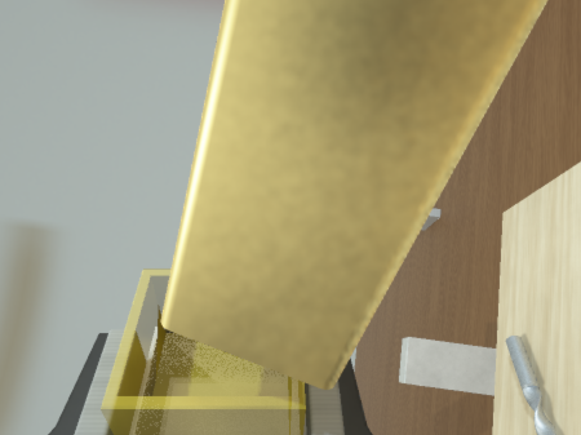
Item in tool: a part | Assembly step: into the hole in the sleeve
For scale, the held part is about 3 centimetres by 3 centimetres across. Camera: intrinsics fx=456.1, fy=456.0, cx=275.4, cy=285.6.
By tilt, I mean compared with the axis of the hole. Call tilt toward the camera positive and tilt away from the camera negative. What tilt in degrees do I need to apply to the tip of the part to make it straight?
-7°
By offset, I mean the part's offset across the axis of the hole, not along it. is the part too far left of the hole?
no
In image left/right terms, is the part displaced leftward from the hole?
No
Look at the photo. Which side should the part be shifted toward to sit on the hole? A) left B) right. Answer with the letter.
A
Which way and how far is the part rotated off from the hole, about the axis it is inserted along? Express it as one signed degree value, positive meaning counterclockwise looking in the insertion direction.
-14°
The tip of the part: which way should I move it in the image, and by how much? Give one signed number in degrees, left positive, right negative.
-18°
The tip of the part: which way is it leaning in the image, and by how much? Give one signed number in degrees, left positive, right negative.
18°
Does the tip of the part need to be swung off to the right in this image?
Yes.
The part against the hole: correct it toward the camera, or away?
away
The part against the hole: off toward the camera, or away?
toward the camera
